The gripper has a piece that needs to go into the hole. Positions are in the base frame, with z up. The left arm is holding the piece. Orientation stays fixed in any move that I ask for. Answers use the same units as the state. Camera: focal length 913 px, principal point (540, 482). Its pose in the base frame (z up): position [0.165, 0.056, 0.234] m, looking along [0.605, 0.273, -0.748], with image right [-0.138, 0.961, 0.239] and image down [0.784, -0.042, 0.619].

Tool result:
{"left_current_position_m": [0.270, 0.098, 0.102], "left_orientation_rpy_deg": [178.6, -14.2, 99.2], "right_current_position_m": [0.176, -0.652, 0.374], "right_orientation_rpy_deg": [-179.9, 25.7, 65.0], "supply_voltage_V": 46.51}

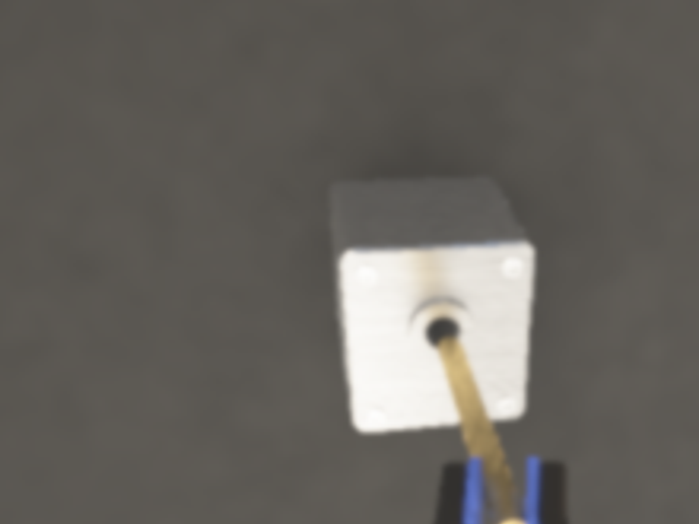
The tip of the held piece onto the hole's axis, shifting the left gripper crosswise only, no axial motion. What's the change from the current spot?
[-0.004, -0.002, 0.000]
